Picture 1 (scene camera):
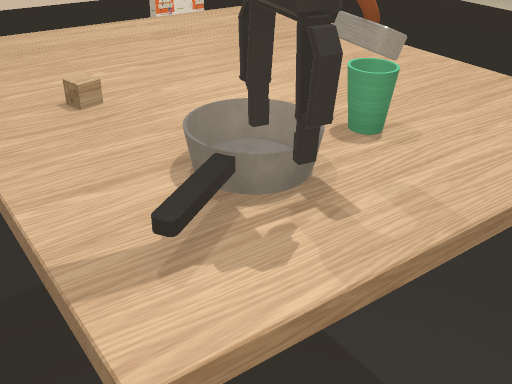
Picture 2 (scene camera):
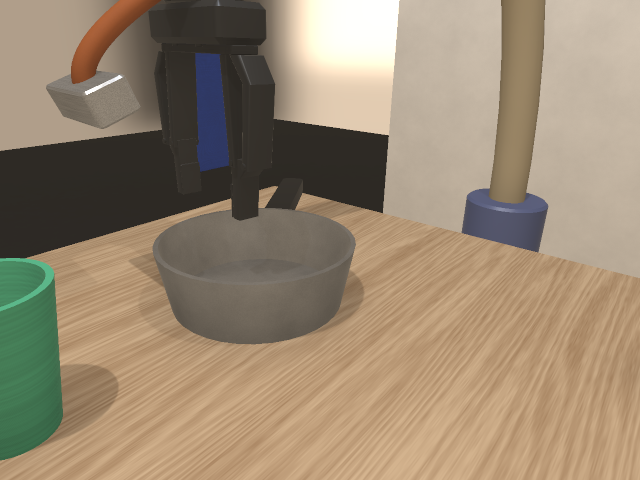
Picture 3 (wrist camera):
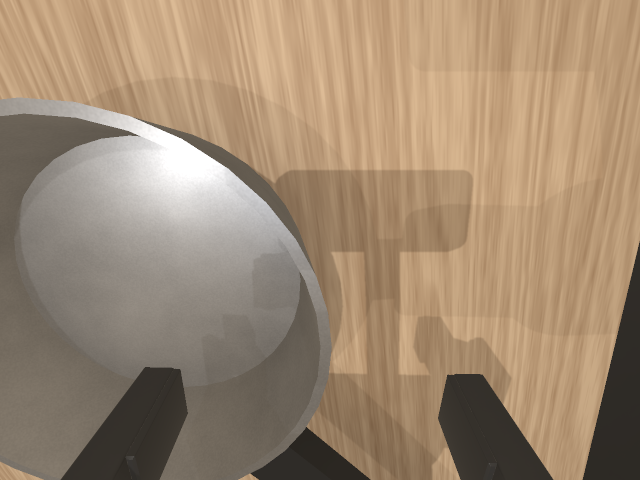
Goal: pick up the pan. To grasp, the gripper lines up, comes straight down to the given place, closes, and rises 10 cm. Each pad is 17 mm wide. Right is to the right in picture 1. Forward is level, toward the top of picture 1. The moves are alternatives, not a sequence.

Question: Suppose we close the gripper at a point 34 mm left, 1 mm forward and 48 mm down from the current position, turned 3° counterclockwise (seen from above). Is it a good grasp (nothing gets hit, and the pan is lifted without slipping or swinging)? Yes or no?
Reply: No

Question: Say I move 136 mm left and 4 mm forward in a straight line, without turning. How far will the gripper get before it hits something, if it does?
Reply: All the way

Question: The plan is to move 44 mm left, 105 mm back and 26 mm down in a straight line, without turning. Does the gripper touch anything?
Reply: Yes.

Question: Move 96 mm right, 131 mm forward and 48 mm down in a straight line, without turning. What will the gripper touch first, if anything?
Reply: The pan
